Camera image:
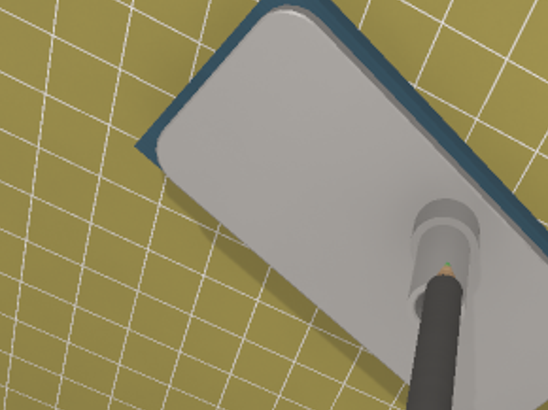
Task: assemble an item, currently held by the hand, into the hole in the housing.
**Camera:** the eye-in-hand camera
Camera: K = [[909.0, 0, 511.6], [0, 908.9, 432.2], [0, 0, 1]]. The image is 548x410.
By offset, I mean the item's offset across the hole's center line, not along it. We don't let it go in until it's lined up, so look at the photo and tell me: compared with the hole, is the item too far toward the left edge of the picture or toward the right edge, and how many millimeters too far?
Toward the right edge, 1.2 mm
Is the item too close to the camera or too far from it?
Too close
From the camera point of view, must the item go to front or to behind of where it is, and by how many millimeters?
To behind, 14.0 mm
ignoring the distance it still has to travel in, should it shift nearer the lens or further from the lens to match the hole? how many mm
further from the lens, 14.0 mm
